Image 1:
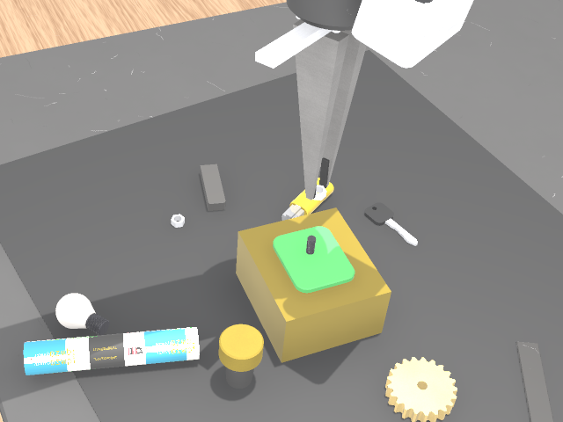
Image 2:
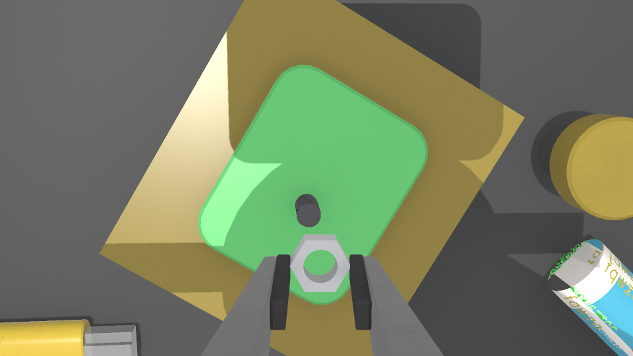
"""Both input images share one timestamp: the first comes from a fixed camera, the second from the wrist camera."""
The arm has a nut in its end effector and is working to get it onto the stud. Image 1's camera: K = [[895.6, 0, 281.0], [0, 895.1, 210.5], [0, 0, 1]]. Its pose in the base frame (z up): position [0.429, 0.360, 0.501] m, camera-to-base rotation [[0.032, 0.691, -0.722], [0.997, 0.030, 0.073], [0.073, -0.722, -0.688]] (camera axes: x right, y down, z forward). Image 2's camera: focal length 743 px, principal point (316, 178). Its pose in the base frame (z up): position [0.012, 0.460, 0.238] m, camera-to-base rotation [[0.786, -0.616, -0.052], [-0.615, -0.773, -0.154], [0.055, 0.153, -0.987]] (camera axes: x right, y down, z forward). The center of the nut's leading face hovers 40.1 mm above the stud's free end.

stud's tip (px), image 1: (311, 238)
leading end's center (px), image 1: (317, 195)
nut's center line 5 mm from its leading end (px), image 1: (318, 190)
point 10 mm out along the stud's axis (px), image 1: (313, 227)
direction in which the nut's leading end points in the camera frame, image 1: [-0.07, 0.72, 0.69]
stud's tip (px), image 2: (308, 215)
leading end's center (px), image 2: (318, 259)
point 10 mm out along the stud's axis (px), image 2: (310, 224)
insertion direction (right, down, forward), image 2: [-0.05, -0.15, 0.99]
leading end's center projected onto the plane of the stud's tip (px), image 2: (309, 215)
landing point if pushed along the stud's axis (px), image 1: (311, 238)
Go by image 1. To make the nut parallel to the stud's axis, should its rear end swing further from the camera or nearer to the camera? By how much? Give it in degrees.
0°
